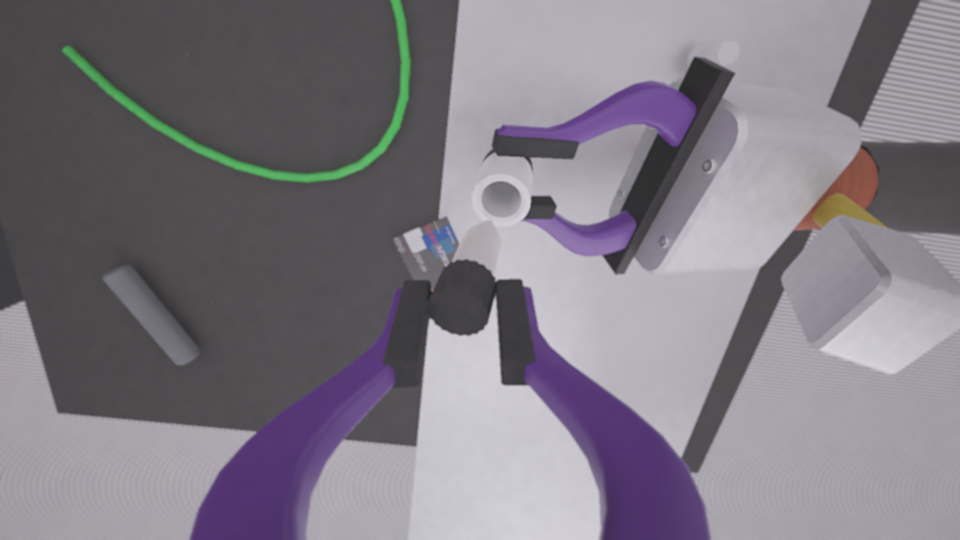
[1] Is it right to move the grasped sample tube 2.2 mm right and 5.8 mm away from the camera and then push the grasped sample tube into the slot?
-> No. That move goes the wrong way. Swing the grasped sample tube's rear end 4 deg right, pivoting on its leading end. Move the grasped sample tube 2.2 mm right and 5.8 mm toward the camera. Then guide it straight in.
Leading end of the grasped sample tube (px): (489, 224)
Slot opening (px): (500, 201)
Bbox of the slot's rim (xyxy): [480, 182, 521, 219]
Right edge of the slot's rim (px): (520, 205)
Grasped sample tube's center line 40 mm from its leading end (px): (460, 306)
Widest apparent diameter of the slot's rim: 41 px
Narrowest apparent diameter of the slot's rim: 37 px
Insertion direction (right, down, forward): [0.13, -0.60, 0.79]
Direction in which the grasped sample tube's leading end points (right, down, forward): [0.19, -0.60, 0.78]
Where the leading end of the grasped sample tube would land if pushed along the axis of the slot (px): (491, 215)
